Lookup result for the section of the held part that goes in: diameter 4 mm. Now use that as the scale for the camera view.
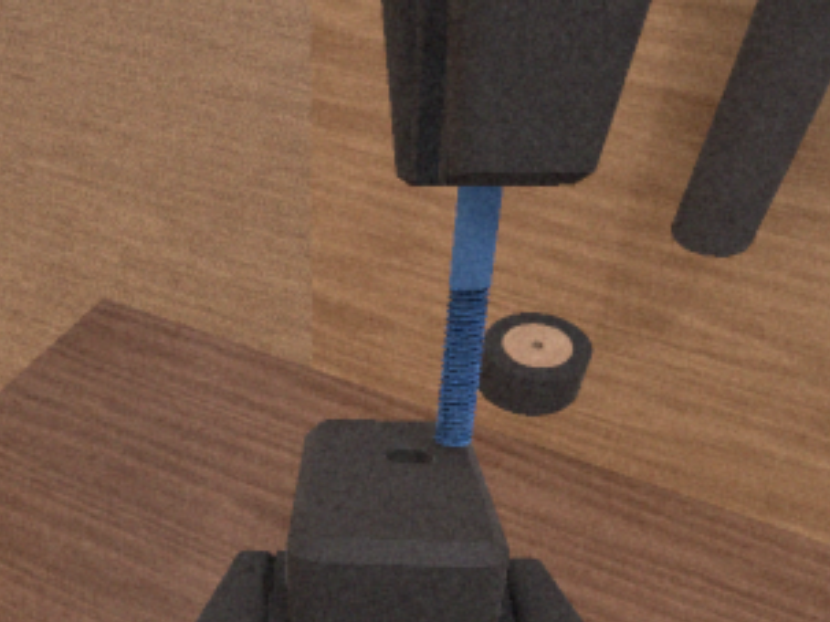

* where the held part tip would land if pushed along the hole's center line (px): (451, 450)
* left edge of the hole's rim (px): (385, 452)
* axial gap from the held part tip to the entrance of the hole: 1.1 mm
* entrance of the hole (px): (409, 454)
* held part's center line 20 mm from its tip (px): (476, 223)
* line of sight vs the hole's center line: 70°
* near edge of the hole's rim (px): (407, 462)

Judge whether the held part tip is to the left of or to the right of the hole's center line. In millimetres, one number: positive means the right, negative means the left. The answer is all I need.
4.4
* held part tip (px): (452, 440)

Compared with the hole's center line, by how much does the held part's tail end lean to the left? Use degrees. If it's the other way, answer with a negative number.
1
